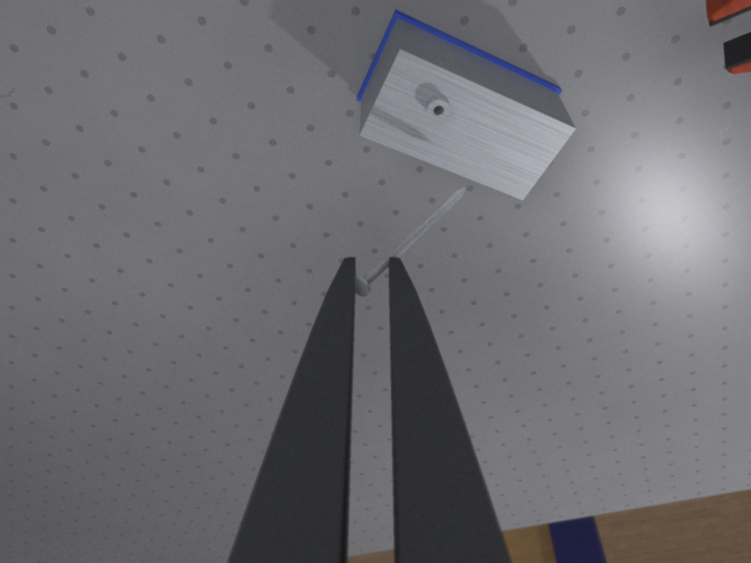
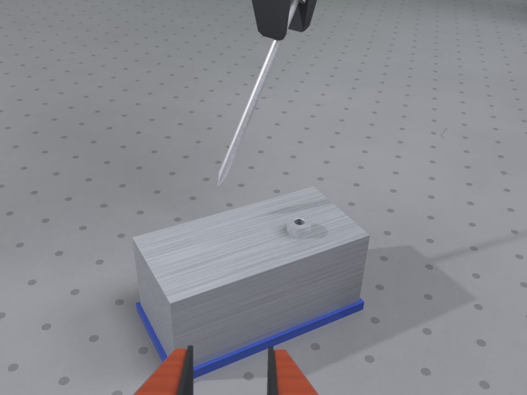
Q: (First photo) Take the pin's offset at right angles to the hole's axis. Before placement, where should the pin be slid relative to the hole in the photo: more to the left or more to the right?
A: It should be slid more to the left.
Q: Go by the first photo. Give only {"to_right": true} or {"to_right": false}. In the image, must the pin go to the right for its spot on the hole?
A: {"to_right": false}
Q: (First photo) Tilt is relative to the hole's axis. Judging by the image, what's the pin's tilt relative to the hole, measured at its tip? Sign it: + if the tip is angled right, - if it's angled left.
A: 32.7°
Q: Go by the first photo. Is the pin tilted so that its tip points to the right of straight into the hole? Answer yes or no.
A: yes
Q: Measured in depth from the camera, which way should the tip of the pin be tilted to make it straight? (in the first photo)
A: Toward the camera
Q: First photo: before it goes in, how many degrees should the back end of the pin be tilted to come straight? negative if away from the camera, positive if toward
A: -11.5°
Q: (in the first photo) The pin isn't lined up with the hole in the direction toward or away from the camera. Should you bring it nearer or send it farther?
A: Nearer
